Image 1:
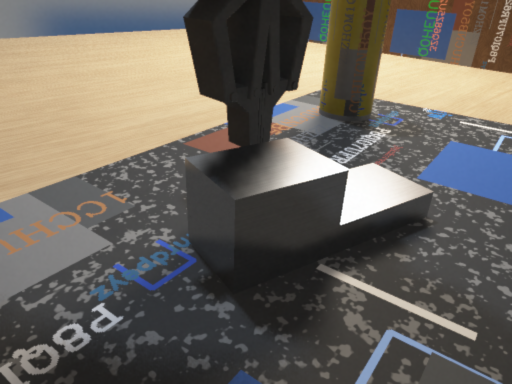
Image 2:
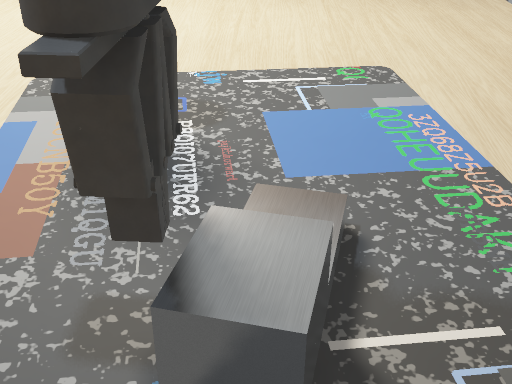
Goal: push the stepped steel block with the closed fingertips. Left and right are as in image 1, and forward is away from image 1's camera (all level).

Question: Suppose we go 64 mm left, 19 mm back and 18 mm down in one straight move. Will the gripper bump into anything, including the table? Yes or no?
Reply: No
